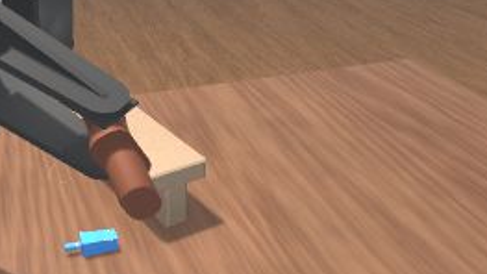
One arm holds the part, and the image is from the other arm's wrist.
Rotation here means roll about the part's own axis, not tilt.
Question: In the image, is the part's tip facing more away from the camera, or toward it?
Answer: Toward
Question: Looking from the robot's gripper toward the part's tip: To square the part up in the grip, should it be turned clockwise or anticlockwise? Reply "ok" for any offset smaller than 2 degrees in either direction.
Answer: Anticlockwise
